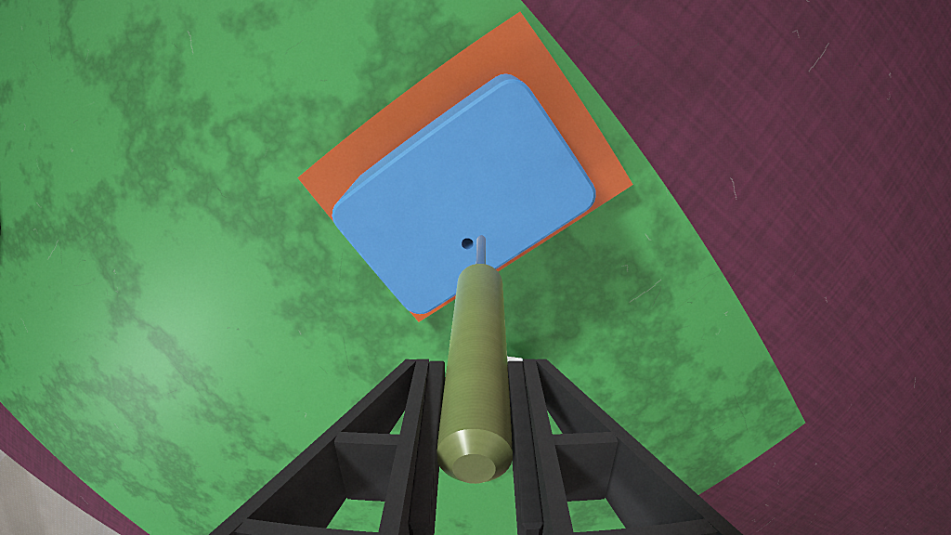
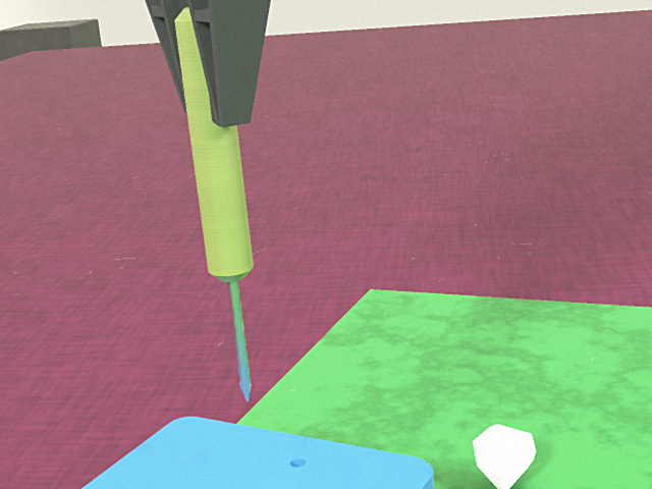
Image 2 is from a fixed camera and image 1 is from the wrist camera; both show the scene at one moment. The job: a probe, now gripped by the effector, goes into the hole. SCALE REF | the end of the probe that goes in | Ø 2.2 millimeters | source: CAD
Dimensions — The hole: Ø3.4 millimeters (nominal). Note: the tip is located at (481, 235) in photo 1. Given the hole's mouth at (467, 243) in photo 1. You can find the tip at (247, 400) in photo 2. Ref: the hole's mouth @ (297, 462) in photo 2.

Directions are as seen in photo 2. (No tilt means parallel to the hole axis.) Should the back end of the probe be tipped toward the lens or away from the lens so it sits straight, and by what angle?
Away from the lens, 2°

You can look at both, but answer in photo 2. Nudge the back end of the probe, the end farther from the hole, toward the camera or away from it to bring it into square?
Away from it
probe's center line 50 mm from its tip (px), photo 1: (478, 338)
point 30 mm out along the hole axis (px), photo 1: (465, 291)
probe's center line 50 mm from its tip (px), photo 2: (217, 165)
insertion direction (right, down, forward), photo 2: [0.08, 0.95, 0.30]
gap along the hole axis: 15.3 mm
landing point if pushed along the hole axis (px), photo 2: (254, 466)
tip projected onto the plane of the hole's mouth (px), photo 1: (480, 216)
